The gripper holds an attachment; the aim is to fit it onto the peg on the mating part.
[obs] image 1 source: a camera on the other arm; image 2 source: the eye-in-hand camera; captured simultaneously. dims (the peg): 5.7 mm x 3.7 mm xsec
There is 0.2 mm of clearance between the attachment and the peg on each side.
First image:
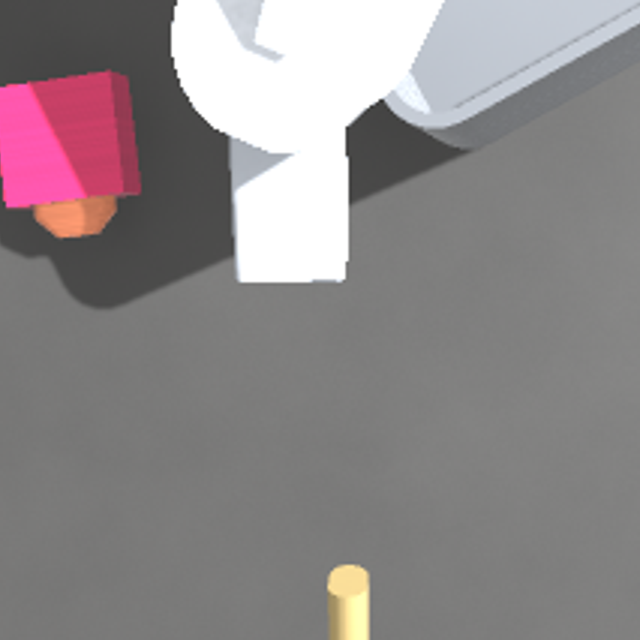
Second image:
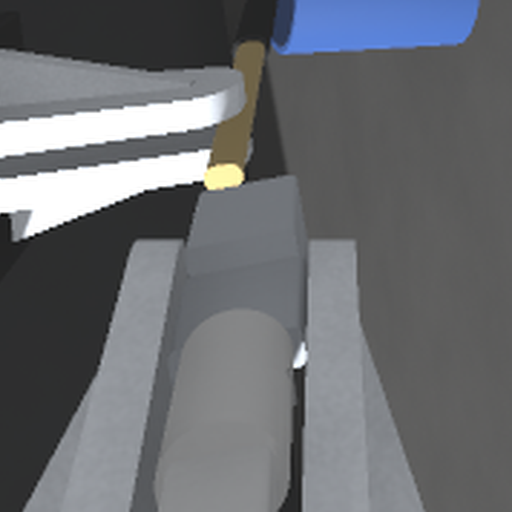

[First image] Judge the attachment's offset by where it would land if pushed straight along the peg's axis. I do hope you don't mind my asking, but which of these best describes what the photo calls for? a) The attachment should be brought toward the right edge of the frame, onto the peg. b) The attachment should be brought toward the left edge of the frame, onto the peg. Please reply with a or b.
a
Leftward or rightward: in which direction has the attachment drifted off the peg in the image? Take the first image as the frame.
Leftward
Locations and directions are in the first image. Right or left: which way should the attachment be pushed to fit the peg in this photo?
It should be pushed to the right.
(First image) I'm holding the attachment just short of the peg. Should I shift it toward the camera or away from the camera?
I should shift it toward the camera.
